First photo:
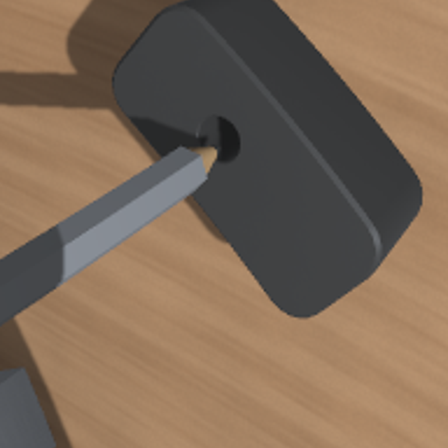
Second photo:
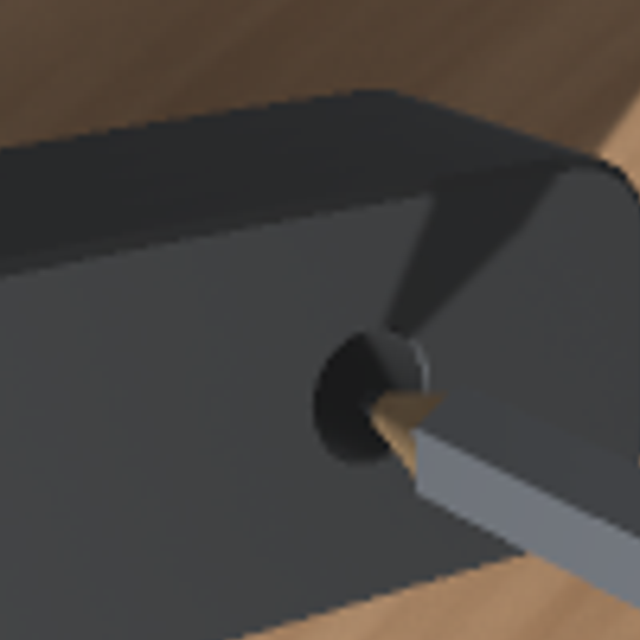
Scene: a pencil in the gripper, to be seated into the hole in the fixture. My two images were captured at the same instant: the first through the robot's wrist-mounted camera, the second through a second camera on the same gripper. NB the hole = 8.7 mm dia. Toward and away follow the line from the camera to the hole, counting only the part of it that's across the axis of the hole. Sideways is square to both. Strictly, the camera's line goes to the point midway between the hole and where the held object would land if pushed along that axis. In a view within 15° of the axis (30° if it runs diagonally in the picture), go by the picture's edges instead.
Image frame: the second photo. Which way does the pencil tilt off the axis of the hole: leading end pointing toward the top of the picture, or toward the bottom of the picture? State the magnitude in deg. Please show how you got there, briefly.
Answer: Leading end at (365, 400)
30 mm back along its center line: (620, 525)
If it were straight, that would be at (620, 528)
The difference has a component of 2.2 px toward the top of the picture
At about 17.76 px/mm, that's 2.2 / 17.76 = 0.1 mm
Its rear end leans asin(0.1 / 30) = 0° that way
So: 0 degrees
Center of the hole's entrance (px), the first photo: (218, 139)
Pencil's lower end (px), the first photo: (218, 147)
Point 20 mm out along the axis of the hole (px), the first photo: (166, 174)
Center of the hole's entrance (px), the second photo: (371, 395)
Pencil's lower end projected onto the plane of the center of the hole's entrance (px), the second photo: (356, 395)
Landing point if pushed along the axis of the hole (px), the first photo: (221, 145)
